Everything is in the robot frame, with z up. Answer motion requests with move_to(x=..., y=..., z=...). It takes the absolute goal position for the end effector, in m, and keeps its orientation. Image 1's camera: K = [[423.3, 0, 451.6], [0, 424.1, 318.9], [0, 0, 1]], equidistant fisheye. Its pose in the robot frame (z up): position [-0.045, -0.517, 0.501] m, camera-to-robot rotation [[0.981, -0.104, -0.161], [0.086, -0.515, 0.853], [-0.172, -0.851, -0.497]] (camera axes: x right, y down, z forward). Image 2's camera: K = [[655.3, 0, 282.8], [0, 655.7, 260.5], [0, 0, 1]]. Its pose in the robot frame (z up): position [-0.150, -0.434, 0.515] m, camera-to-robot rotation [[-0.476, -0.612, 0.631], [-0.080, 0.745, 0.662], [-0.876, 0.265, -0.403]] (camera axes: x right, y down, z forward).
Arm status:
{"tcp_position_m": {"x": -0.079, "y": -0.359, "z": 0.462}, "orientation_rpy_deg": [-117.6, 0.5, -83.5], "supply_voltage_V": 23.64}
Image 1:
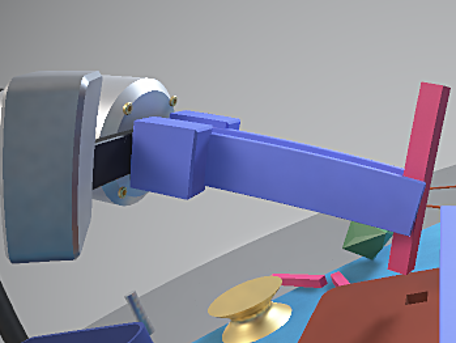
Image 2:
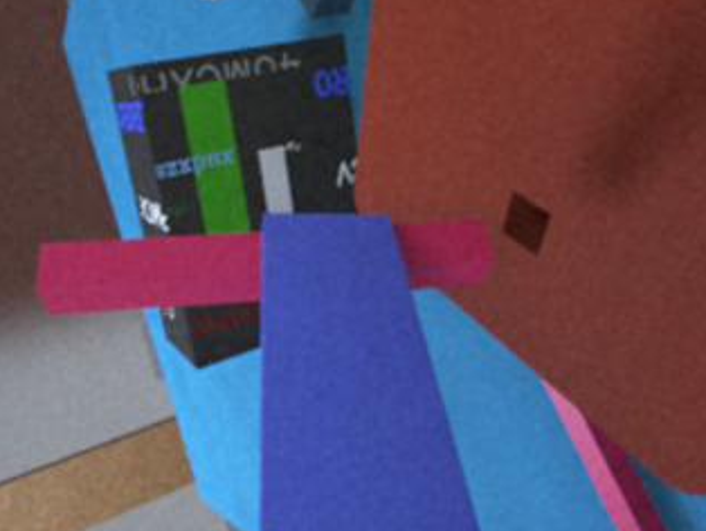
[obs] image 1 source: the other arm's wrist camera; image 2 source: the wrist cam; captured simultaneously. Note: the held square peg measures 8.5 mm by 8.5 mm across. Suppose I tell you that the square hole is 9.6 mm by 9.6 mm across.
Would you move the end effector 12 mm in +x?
move_to(x=-0.067, y=-0.359, z=0.462)

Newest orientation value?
[-117.6, 0.5, -83.5]
